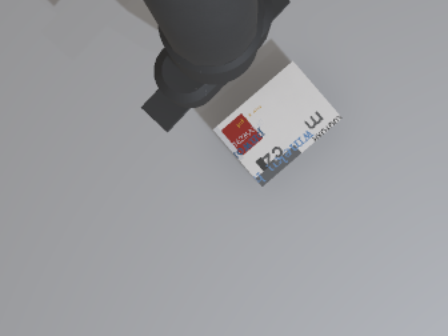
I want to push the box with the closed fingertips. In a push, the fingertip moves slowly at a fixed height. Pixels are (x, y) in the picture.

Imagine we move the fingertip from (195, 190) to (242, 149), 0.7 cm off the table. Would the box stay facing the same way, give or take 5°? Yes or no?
Yes
